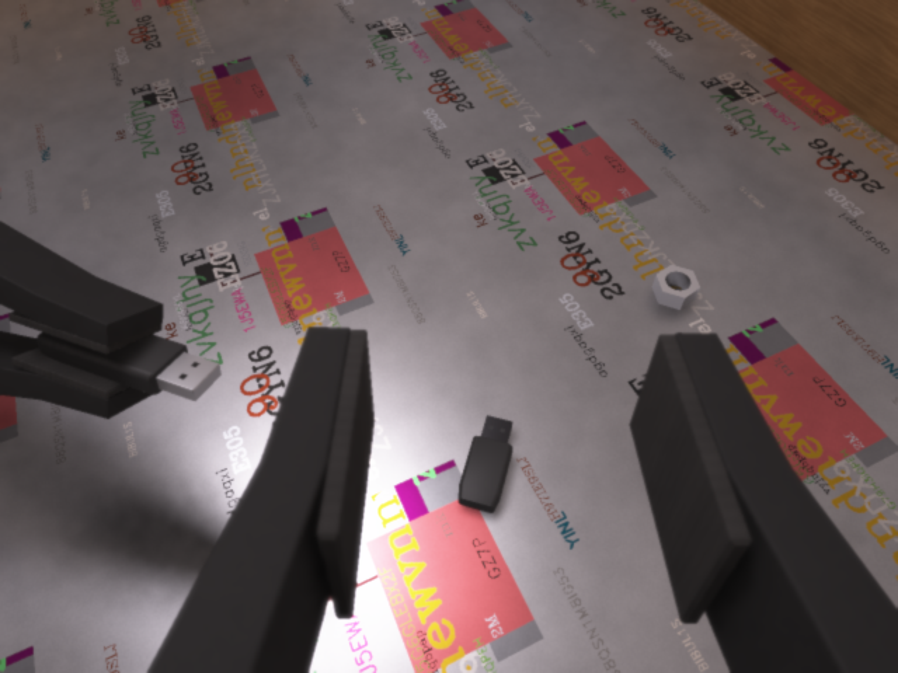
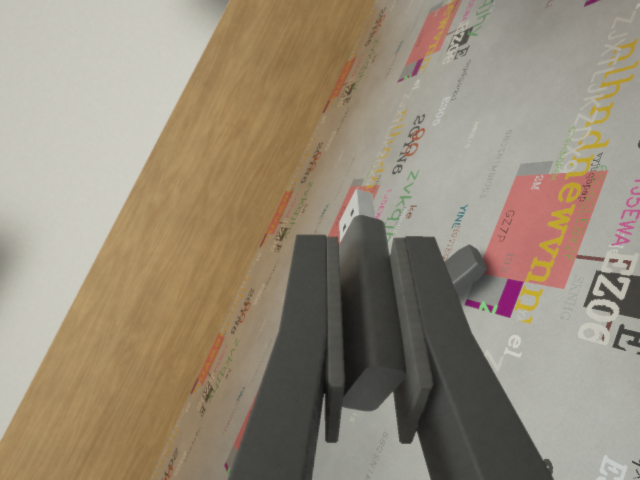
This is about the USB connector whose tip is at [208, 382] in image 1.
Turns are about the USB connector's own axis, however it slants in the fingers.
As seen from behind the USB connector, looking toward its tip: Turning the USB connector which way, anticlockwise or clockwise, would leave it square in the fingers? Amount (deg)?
Anticlockwise, 18°

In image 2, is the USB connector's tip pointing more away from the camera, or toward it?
Away

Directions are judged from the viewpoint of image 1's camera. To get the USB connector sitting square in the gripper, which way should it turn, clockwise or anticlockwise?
Clockwise
